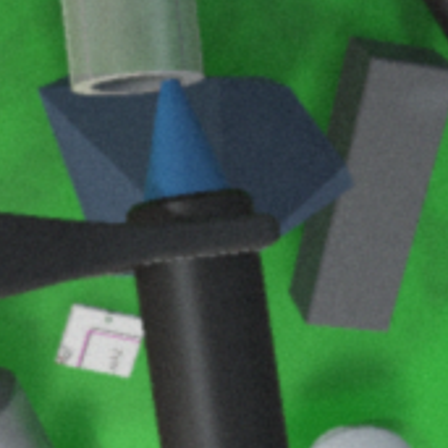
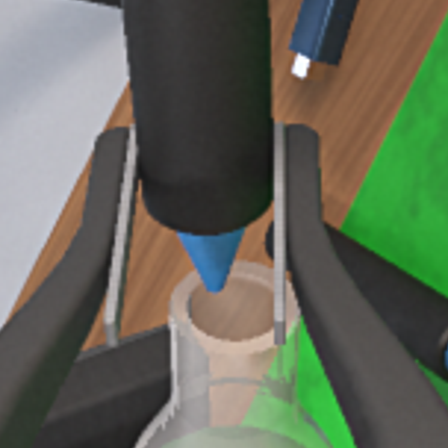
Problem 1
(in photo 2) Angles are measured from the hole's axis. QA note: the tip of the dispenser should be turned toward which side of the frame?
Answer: Left

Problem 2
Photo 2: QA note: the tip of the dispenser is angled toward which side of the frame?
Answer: Right

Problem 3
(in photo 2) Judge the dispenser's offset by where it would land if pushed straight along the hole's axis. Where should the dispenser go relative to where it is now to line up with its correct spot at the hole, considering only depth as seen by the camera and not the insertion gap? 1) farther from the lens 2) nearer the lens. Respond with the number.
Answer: 2

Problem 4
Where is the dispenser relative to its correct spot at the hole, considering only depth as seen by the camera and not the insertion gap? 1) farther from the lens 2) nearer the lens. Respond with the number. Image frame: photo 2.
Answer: 1

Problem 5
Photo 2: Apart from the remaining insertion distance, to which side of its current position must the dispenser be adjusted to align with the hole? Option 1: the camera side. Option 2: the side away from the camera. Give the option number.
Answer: 1

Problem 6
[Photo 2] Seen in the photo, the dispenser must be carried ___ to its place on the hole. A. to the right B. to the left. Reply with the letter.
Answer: A

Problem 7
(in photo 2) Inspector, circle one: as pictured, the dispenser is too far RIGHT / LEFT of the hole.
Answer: Left
